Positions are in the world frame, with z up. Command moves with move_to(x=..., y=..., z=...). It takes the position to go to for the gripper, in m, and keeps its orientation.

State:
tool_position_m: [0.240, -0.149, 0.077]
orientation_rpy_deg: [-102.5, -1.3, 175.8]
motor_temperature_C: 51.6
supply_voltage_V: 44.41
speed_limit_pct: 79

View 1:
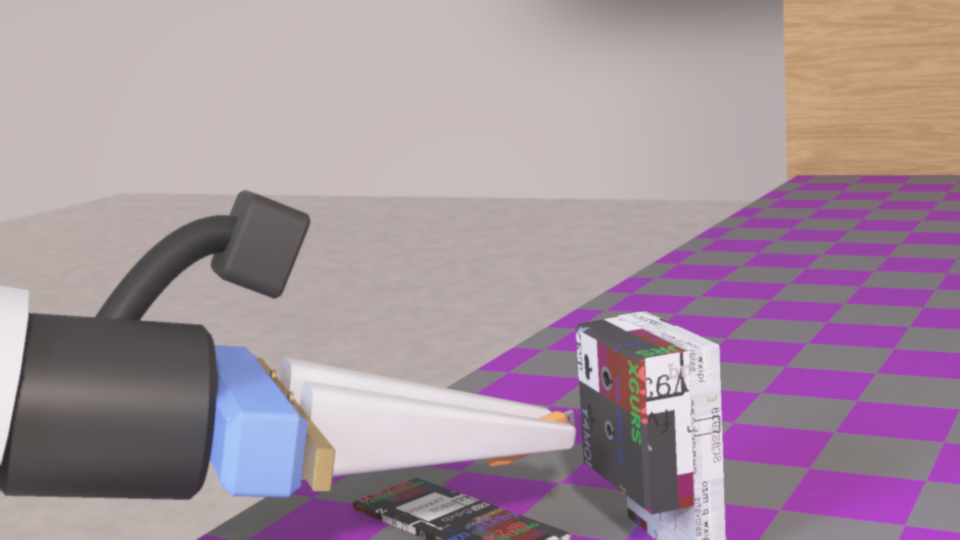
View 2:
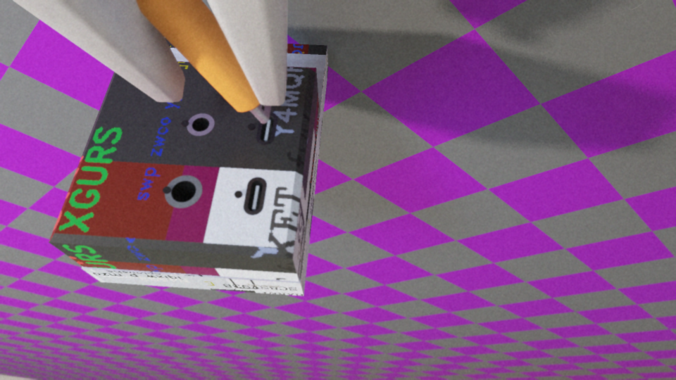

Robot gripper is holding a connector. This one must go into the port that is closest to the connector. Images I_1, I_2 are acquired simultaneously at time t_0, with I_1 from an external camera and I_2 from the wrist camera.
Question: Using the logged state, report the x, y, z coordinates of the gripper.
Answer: [0.240, -0.149, 0.077]
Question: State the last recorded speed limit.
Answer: 79%
